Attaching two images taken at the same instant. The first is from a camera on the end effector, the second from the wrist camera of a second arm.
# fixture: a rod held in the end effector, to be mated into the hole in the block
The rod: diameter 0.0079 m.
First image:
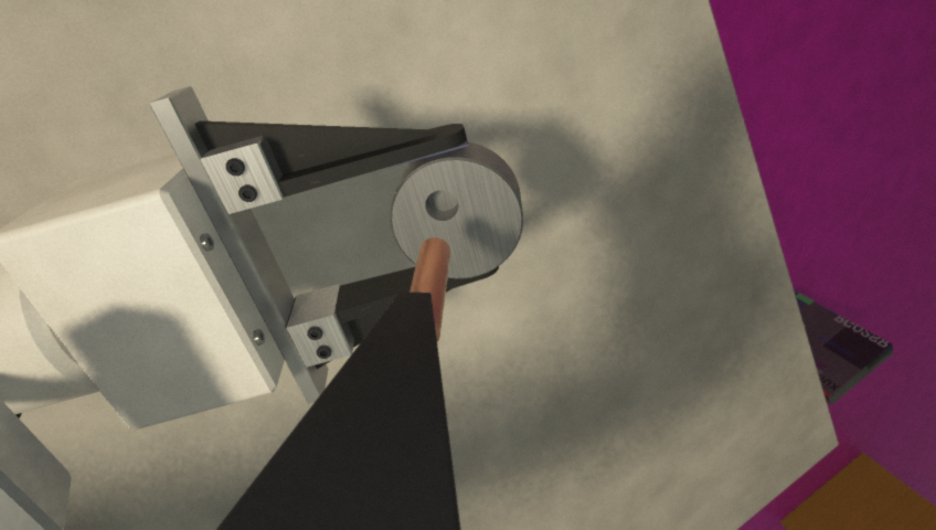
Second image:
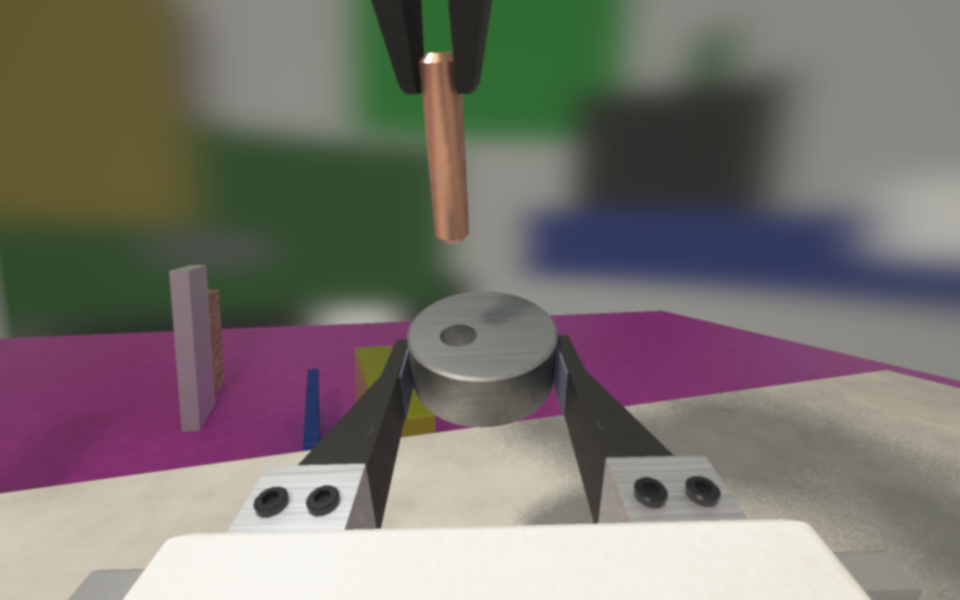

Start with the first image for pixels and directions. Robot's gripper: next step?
It's lined up and straight, so push it straight in.
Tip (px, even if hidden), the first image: (435, 248)
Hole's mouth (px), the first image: (441, 205)
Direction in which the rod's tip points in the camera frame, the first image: [0.02, -0.50, 0.86]
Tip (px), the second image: (452, 238)
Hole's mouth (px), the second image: (458, 335)
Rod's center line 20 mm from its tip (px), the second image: (446, 149)
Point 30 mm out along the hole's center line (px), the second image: (451, 229)
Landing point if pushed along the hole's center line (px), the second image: (458, 334)
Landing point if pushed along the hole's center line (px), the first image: (443, 205)
